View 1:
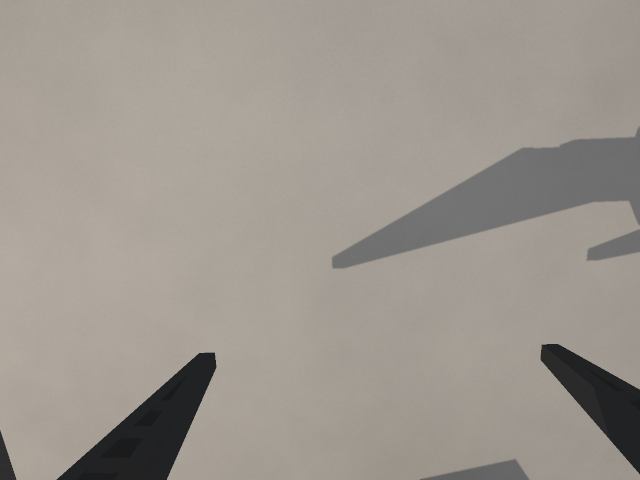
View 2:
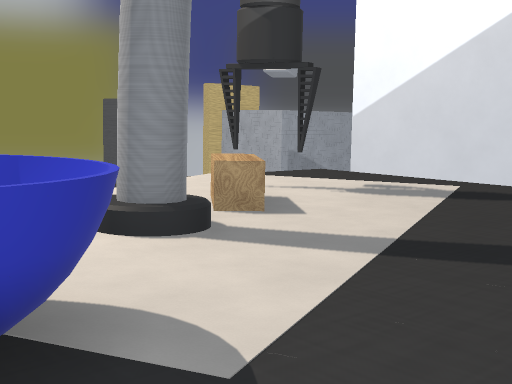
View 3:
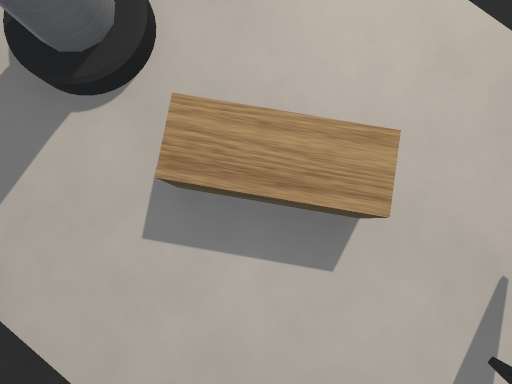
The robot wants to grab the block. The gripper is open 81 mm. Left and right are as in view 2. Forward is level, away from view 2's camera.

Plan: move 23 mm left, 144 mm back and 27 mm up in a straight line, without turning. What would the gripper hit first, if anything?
Nothing
